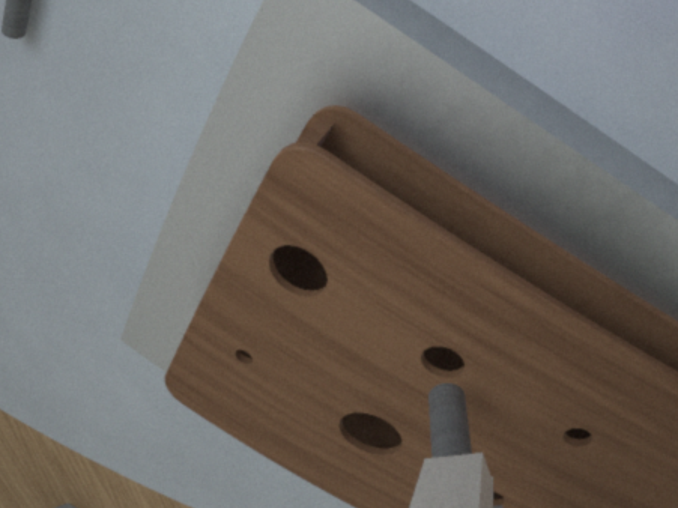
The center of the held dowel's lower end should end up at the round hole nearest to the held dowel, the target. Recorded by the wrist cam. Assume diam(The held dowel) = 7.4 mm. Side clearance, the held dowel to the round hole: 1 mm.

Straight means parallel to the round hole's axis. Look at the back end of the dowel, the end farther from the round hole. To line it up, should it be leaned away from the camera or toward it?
Away
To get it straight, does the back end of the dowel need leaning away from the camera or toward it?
Away from the camera
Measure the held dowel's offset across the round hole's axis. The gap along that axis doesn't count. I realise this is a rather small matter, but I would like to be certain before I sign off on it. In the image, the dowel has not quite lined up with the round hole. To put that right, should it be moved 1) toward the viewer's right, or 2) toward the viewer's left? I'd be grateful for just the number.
2
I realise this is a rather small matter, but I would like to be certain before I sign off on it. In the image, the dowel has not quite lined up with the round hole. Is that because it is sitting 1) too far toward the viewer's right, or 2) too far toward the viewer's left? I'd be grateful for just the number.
1
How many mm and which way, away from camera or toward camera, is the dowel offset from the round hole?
1.6 mm away from the camera.
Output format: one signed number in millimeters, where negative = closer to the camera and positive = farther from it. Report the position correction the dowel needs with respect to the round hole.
-1.6
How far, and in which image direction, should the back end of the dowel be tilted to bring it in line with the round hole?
14° to the left
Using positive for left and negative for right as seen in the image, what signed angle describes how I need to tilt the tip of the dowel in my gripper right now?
-14°
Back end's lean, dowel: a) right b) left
a
